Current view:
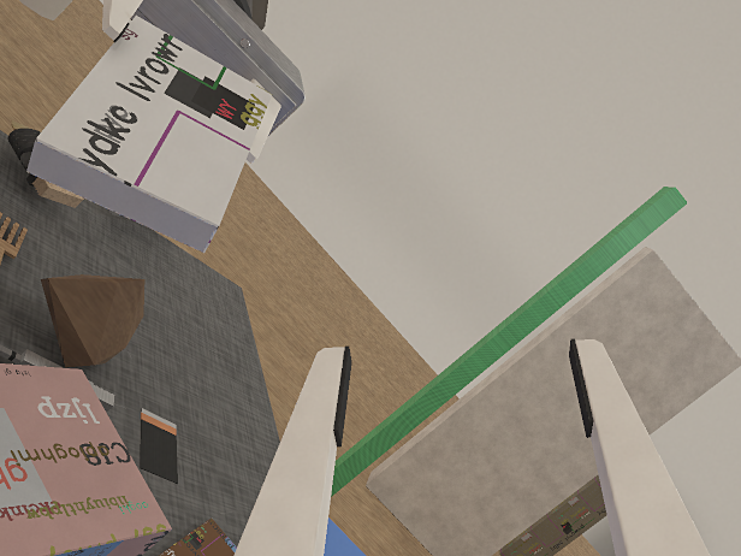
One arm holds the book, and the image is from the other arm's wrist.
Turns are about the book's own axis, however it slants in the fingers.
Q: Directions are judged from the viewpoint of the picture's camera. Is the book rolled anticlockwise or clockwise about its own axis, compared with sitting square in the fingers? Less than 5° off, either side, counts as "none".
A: Anticlockwise
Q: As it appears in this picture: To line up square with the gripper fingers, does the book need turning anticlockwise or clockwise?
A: Clockwise
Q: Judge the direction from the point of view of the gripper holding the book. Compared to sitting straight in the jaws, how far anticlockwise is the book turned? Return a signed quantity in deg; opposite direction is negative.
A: -18.3
